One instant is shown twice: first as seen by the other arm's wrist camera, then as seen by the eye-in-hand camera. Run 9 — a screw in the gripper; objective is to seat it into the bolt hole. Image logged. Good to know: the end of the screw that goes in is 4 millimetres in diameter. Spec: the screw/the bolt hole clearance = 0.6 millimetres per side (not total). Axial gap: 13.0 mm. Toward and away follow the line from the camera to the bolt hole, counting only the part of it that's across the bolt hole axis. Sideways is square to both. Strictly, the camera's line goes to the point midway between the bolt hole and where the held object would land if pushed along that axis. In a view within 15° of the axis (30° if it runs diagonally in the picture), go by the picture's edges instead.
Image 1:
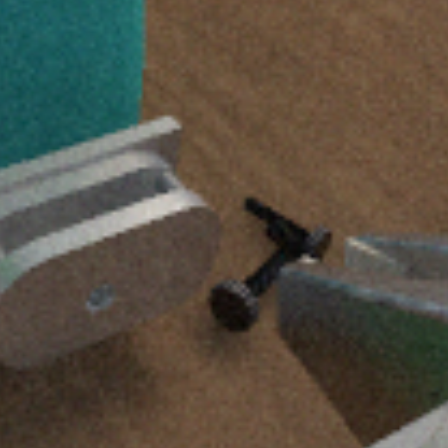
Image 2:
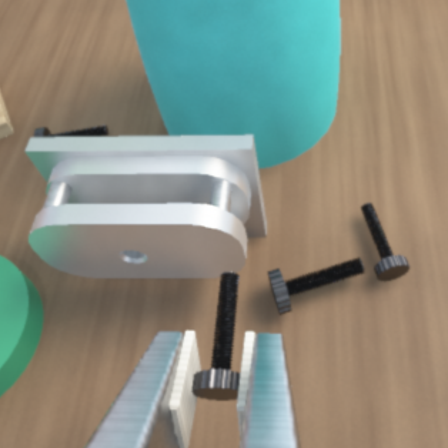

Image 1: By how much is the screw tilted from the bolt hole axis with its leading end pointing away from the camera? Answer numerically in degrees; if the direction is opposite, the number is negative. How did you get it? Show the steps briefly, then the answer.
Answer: Leading end at [271, 226]
10 mm back along its center line: [306, 260]
If it were straight, that would be at [306, 260]
The difference has a component of 0.0 px closer to the camera
At about 2.72 px/mm, that's 0.0 / 2.72 = 0.0 mm
Its rear end leans asin(0.0 / 10) = 0° that way
=> 0
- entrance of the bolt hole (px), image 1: [101, 297]
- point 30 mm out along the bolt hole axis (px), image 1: [191, 407]
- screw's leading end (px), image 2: [230, 275]
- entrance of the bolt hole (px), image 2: [133, 256]
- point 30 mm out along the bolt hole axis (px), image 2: [104, 385]
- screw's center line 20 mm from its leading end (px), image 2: [220, 378]
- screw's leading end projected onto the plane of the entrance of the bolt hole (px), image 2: [235, 220]
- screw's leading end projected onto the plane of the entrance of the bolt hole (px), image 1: [229, 186]
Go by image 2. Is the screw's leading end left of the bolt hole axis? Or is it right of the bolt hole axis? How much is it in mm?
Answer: right, 21.6 mm
